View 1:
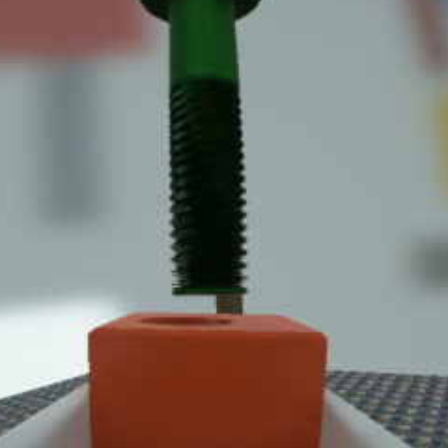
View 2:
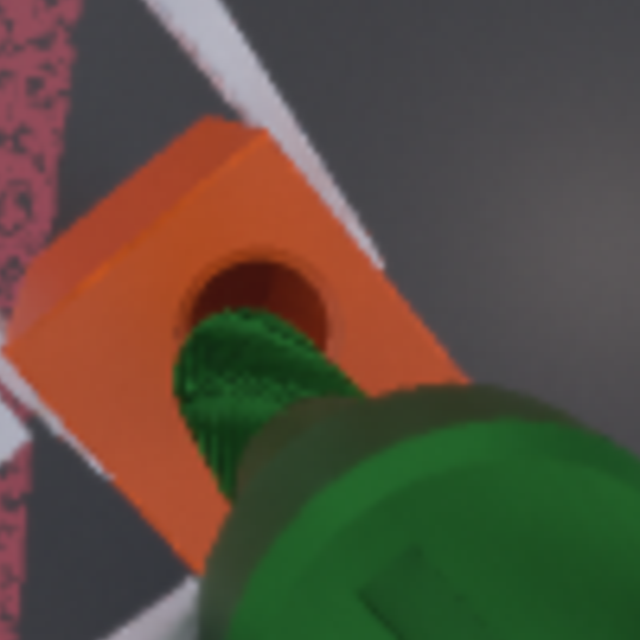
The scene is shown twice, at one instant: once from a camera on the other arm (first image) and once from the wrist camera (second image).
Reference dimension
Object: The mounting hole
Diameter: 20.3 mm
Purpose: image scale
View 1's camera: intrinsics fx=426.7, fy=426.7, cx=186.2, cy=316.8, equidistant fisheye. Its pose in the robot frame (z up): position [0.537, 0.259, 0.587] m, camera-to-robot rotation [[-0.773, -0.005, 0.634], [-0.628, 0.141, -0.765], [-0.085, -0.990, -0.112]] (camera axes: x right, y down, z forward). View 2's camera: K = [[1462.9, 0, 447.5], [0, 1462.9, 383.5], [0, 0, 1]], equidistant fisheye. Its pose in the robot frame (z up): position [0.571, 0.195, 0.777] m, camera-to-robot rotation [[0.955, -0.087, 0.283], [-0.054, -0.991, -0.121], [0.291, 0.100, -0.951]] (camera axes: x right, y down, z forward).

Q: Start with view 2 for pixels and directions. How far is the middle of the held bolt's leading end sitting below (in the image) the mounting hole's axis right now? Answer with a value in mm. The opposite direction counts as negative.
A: 4.9
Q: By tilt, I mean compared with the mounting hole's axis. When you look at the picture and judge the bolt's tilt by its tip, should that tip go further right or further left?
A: The tip should go further right.
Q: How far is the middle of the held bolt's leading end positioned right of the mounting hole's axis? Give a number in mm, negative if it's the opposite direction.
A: -3.5
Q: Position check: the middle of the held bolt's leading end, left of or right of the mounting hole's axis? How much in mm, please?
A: 3.5 mm left
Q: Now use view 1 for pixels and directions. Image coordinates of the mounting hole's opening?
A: [185, 320]
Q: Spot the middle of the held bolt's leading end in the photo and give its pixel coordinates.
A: [209, 294]
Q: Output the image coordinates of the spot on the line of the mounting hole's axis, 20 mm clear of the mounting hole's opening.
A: [187, 239]
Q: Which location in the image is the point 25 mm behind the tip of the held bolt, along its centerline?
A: [207, 197]
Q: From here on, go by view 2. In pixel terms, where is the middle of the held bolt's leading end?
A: [241, 377]
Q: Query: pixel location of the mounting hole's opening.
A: [260, 332]
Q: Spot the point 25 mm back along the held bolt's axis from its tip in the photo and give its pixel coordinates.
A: [274, 419]
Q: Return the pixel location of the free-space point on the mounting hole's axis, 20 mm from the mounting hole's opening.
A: [278, 358]
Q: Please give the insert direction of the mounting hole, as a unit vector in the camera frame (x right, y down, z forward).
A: [-0.24, -0.20, 0.95]
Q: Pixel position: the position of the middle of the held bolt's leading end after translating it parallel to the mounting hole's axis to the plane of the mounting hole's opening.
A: [236, 368]
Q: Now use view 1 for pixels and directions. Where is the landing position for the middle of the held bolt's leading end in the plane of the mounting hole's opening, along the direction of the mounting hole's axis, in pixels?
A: [209, 320]
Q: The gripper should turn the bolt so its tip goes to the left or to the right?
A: So the tip goes to the left.
